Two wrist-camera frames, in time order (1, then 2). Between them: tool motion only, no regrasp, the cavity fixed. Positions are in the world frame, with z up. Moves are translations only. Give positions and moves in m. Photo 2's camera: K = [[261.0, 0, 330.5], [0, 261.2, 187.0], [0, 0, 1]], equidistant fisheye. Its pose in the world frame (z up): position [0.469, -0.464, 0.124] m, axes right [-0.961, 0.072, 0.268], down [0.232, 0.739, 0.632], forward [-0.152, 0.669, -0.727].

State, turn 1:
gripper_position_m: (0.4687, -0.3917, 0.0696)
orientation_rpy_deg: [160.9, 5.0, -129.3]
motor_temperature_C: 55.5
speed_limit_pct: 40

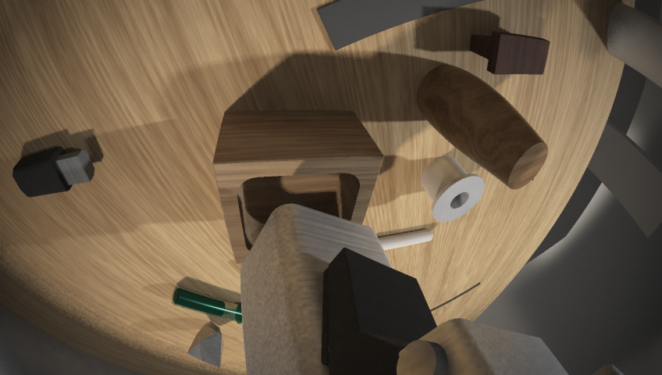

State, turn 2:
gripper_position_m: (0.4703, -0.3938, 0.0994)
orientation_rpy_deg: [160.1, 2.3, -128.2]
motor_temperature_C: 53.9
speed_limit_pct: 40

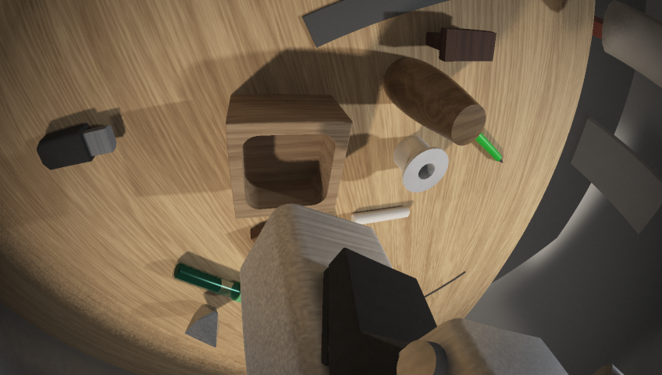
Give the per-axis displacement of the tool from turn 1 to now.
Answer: (0.0016, -0.0021, 0.0298)
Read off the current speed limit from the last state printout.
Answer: 40%
